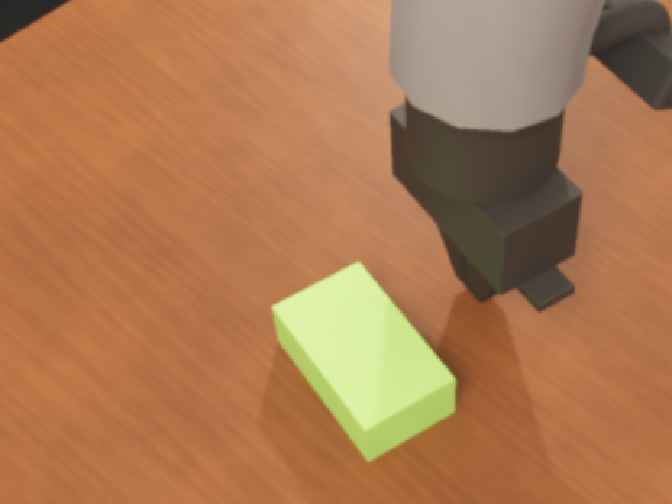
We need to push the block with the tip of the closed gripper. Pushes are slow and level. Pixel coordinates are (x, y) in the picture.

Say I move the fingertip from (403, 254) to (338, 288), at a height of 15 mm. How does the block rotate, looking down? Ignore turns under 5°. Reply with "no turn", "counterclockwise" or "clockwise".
counterclockwise

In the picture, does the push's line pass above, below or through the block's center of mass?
Above it

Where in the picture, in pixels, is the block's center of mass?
(363, 359)
